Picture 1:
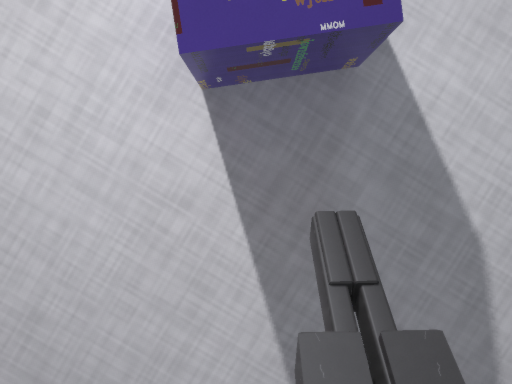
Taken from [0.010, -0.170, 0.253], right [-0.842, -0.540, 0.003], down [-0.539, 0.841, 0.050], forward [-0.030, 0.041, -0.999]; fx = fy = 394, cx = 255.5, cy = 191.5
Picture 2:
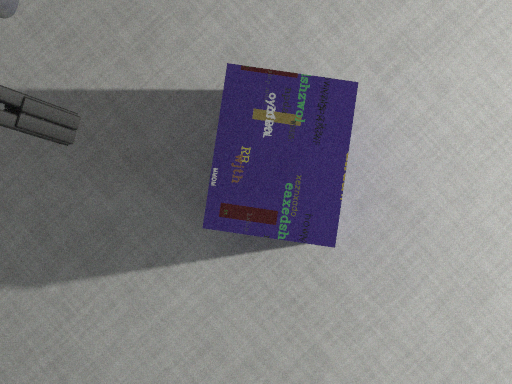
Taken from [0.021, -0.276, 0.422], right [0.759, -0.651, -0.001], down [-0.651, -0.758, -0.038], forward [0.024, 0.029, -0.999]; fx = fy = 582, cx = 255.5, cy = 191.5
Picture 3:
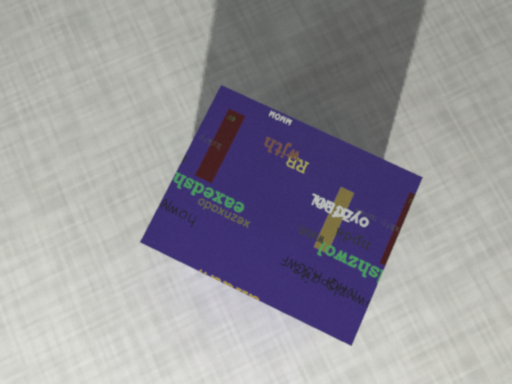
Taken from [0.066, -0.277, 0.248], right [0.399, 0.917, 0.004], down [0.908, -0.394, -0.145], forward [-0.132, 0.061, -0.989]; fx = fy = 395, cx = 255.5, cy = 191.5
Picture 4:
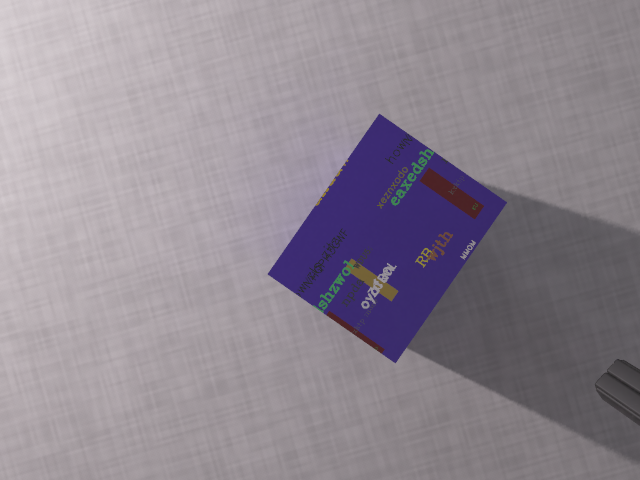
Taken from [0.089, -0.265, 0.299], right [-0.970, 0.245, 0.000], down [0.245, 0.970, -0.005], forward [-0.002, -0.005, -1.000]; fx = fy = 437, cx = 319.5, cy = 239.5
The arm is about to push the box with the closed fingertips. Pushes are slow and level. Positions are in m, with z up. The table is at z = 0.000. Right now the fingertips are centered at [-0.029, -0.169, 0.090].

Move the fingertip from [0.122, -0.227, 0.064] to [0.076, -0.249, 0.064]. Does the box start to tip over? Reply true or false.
false
